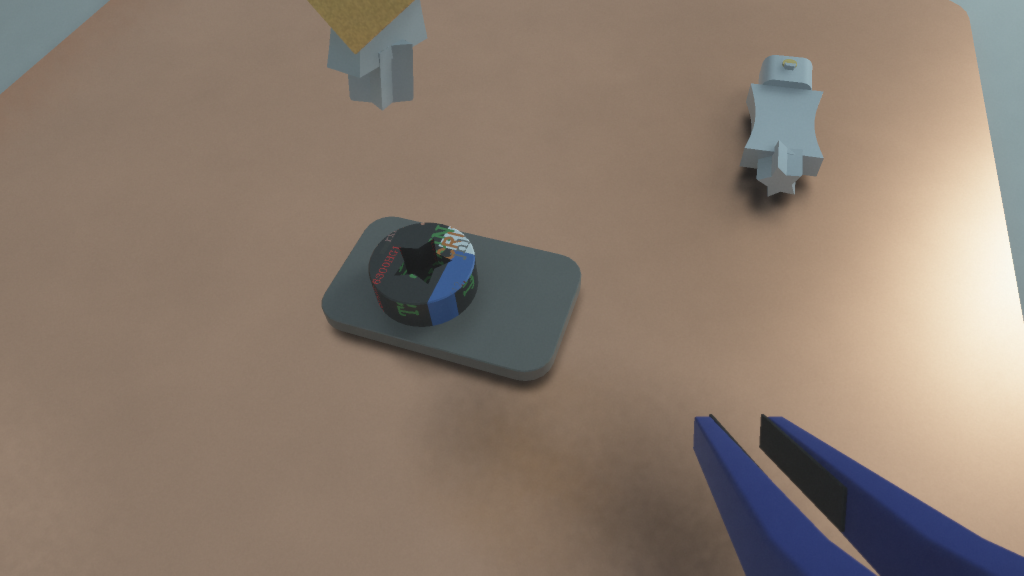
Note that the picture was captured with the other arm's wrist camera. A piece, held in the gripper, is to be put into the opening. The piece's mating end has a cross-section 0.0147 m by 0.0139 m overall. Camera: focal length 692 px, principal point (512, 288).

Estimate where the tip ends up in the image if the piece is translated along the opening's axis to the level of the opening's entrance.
(421, 260)
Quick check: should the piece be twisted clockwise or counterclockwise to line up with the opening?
counterclockwise
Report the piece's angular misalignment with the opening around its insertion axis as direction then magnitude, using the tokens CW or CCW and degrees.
CW 8
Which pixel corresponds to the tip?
(381, 96)
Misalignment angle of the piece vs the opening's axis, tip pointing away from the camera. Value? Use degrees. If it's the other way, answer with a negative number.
-9
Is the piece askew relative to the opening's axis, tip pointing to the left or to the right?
Left
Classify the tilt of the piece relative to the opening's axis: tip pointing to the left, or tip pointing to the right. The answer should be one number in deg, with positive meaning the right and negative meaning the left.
-10
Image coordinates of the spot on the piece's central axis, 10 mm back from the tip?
(379, 55)
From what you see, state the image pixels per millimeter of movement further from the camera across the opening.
2.5
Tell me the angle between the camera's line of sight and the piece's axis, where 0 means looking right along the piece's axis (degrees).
64
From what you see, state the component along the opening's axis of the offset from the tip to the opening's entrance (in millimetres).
60.8
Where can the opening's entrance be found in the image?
(421, 260)
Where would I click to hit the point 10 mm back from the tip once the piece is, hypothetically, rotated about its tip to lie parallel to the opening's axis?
(373, 59)
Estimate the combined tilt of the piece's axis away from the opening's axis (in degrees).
13
